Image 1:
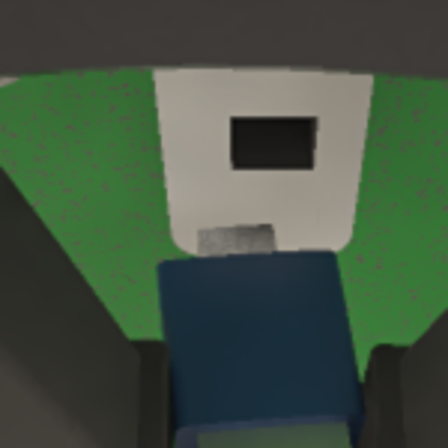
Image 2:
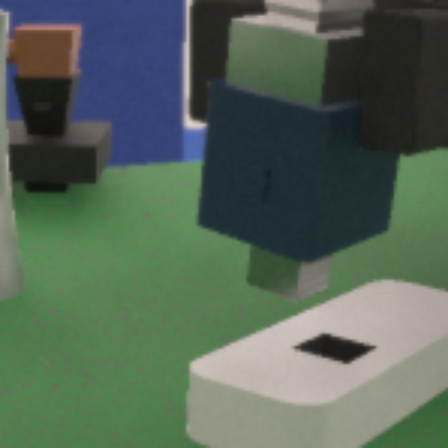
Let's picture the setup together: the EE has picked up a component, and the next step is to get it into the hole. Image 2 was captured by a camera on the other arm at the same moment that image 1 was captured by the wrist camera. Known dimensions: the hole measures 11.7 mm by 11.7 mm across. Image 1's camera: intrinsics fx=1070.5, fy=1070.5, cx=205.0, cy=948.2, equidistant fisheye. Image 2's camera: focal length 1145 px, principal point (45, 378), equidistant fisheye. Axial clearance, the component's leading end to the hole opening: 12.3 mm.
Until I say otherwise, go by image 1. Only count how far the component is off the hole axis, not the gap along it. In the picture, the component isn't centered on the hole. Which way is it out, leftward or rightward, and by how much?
Leftward, 5.8 mm
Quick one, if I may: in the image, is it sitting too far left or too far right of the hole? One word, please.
left
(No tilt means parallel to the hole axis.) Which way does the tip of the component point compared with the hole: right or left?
Left
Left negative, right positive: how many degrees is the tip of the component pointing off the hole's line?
-6°
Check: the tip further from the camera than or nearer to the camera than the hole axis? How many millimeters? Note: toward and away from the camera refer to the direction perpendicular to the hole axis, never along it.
8.8 mm further
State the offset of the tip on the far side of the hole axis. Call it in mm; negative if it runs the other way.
8.8
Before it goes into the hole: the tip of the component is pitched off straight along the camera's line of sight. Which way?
Toward the lens
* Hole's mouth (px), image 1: (273, 143)
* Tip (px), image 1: (233, 245)
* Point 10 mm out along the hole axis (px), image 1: (275, 194)
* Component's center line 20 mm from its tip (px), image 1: (251, 363)
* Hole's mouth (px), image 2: (335, 347)
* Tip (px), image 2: (287, 286)
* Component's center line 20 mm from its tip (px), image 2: (301, 175)
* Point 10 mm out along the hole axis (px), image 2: (339, 294)
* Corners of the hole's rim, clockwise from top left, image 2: (290, 348), (323, 332), (378, 347), (347, 364)
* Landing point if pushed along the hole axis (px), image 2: (282, 353)
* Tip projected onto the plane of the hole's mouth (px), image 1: (232, 182)
